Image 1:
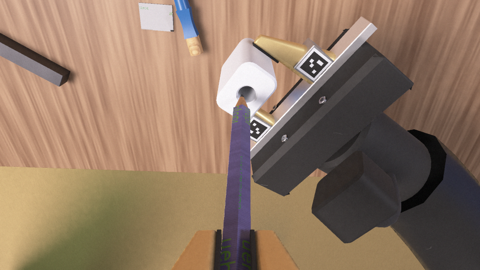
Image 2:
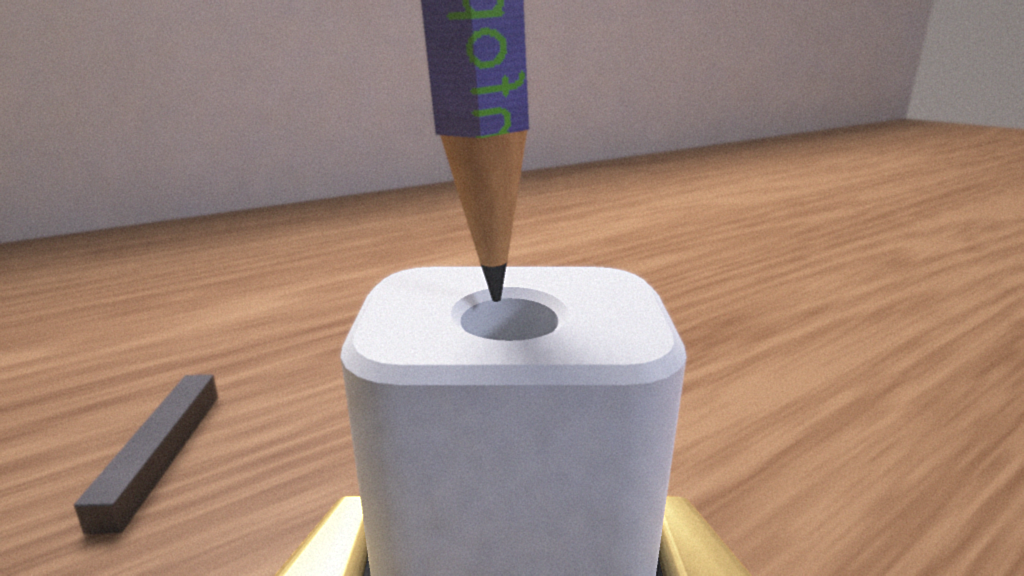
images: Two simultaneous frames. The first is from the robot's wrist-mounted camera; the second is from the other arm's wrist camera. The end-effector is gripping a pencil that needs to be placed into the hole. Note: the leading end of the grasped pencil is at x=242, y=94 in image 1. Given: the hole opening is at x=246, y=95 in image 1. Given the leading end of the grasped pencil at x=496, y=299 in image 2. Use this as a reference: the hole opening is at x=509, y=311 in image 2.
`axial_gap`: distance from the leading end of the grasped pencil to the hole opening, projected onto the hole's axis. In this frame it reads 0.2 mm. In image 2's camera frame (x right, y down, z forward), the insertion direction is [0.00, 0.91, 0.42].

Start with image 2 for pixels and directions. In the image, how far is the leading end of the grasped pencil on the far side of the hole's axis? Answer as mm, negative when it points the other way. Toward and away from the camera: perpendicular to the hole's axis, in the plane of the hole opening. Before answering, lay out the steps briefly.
Image 2: leading end at x=496, y=299, hole at x=509, y=311
Image 1: leading end at x=242, y=94, hole at x=246, y=95
Let g be the gap along the axis, d the offset away from image 2's camera, and s the offset to the right in image 2
s ≈ -1.2 mm
In image 2 it looks 1.2 mm out along the axis: 0.89 g + 0.46 d + 0.01 s = 1.2
In image 1 it looks -2.5 mm across the axis (right is positive): -0.79 d + 0.61 s = -2.5
Solving: g = 0.2 mm, d = 2.2 mm
So: 2.2
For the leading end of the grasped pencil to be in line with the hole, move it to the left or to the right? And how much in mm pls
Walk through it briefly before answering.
Leading end at x=496, y=299, hole at x=509, y=311
Gap along the axis ≈ 0.2 mm
Pushed straight in, it lands at x=496, y=301
Its miss has a component of 12.8 px to the left
Scale that way ≈ 10.28 px/mm
Offset = 12.8 / 10.28 = 1.2 mm
So: 1.2 mm right
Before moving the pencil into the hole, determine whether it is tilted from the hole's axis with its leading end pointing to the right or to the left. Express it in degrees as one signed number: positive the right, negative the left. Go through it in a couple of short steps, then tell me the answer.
Leading end at x=496, y=299
20 mm back along its center line: x=480, y=89
If it were straight, that would be at x=494, y=88
The difference has a component of 13.4 px to the left
At about 11.82 px/mm, that's 13.4 / 11.82 = 1.1 mm
Its tail end leans asin(1.1 / 20) = 3° that way, so its leading end points to the right
So: 3
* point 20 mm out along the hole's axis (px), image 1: x=247, y=114
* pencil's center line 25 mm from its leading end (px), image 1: x=240, y=122
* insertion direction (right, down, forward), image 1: [0.01, -0.56, 0.83]
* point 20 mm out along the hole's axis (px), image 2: x=509, y=93
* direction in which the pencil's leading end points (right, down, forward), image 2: [0.06, 0.90, 0.44]
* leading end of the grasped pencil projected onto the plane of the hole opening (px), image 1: x=242, y=94
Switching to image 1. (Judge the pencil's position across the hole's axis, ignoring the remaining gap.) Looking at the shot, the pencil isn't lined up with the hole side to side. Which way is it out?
Left
